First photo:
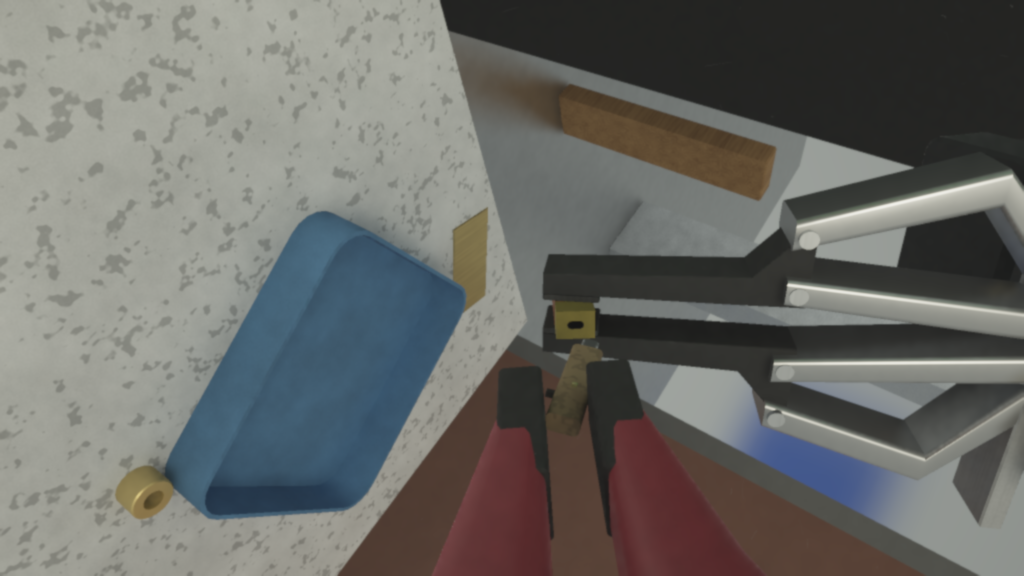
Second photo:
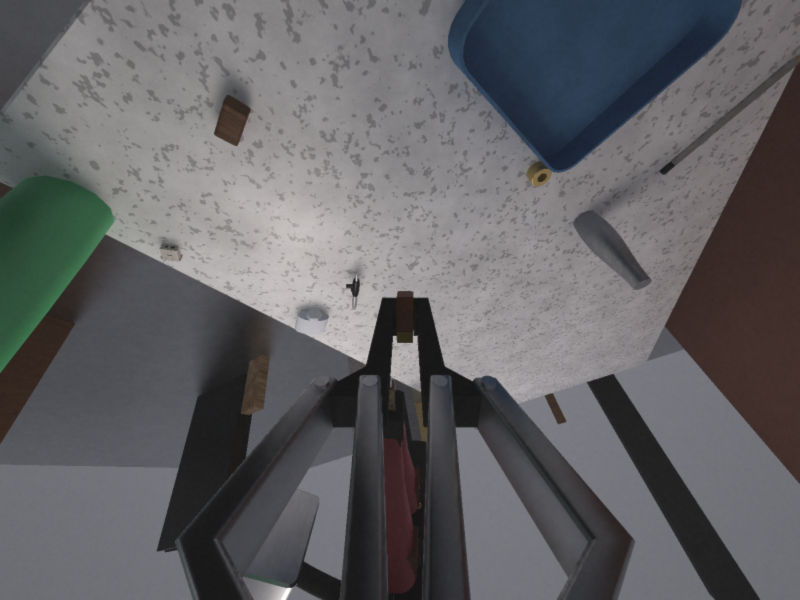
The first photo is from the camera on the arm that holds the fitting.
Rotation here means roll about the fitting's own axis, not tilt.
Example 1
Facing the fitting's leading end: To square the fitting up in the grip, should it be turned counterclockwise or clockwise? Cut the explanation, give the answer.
clockwise
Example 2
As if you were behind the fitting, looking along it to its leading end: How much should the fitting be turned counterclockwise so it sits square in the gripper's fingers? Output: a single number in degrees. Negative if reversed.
12
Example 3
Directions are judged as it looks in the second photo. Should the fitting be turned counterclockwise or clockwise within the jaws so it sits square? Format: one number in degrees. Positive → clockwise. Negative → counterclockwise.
12
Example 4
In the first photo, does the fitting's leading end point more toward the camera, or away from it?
away
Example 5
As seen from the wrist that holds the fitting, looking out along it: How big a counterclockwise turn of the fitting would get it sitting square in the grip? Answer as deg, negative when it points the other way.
12
